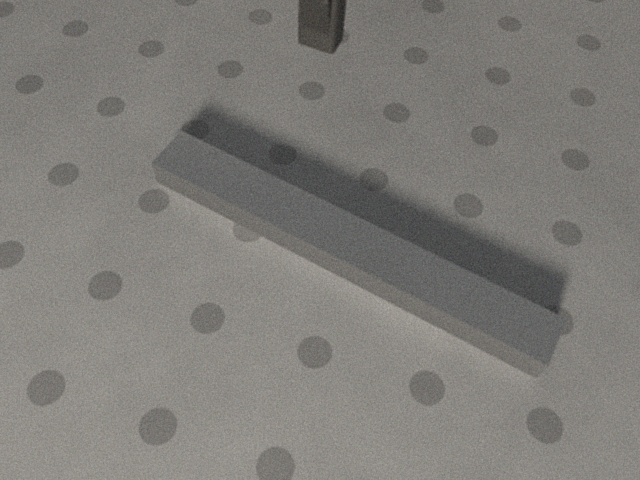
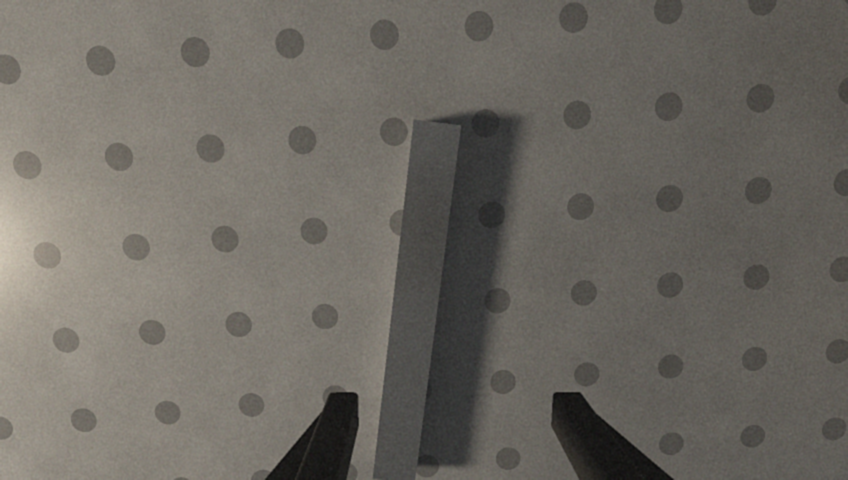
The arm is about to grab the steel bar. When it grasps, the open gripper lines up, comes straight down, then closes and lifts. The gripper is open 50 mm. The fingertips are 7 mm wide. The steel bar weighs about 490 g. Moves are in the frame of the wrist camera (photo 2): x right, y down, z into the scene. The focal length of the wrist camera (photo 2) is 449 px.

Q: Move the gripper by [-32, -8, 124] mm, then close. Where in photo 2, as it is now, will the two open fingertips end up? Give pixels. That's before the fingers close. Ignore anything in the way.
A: [332, 307] and [426, 307]

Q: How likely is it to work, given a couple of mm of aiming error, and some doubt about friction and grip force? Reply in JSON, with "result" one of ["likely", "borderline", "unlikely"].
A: {"result": "unlikely"}

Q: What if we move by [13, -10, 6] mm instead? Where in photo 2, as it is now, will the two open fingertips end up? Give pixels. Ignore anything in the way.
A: [408, 364] and [590, 364]

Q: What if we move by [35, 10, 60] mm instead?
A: [470, 377] and [597, 377]
